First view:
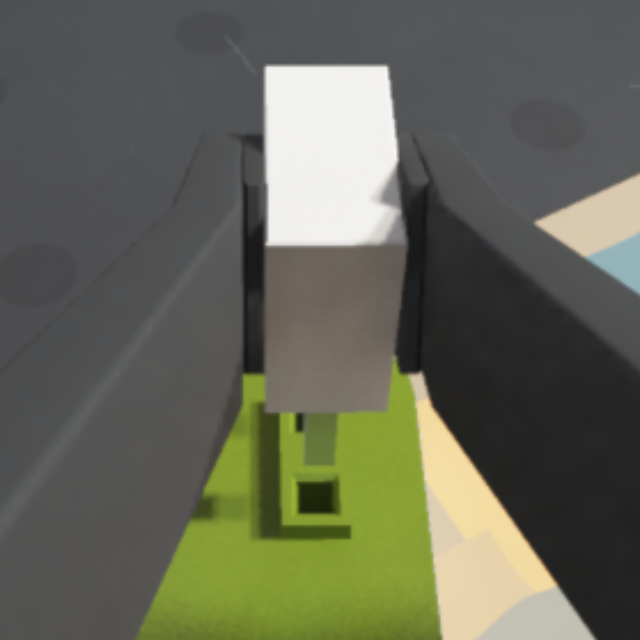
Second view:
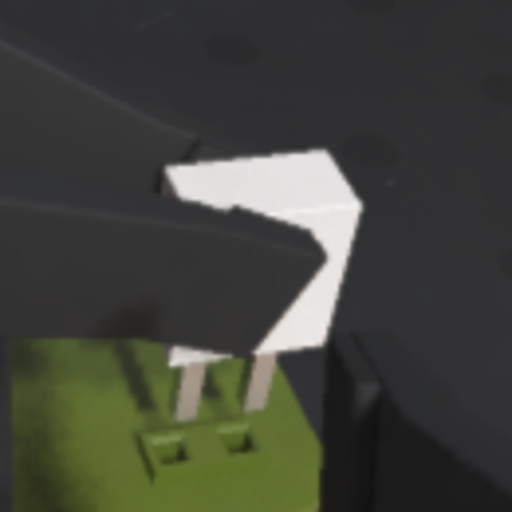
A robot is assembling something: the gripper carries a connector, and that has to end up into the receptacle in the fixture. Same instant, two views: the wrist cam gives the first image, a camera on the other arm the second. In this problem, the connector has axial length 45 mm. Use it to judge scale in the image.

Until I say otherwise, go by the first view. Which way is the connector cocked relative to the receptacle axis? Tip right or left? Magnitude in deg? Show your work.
Tip at (316, 410)
30 mm back along its center line: (325, 251)
If it were straight, that would be at (325, 251)
The difference has a component of 0.5 px left
At about 9.36 px/mm, that's 0.5 / 9.36 = 0.1 mm
Its top leans asin(0.1 / 30) = 0° that way
Answer: 0°
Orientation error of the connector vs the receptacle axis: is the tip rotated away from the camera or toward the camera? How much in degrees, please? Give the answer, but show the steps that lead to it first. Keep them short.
Tip at (316, 410)
30 mm back along its center line: (325, 251)
If it were straight, that would be at (325, 251)
The difference has a component of 0.0 px toward the camera
At about 7.04 px/mm, that's 0.0 / 7.04 = 0.0 mm
Its top leans asin(0.0 / 30) = 0° that way
Answer: 0°
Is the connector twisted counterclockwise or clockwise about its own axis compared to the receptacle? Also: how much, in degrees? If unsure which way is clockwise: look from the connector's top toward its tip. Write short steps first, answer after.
Across its tip, its midline runs from (302, 410) to (331, 410)
Matched to the receptacle, that would run from (302, 410) to (331, 410)
So it's rolled about 0°
Answer: 0°
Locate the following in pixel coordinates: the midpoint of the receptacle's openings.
(313, 453)
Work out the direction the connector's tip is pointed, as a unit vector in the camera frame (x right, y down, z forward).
[0.00, 0.70, 0.71]
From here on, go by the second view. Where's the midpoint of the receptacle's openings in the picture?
(205, 444)
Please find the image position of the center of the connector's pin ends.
(215, 407)
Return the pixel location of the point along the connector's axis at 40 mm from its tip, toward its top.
(256, 215)
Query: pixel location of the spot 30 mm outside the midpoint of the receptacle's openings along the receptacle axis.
(233, 313)
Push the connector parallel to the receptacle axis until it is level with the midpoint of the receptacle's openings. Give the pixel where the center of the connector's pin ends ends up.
(208, 444)
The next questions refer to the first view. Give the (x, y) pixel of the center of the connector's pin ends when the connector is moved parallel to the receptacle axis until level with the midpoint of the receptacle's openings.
(314, 450)
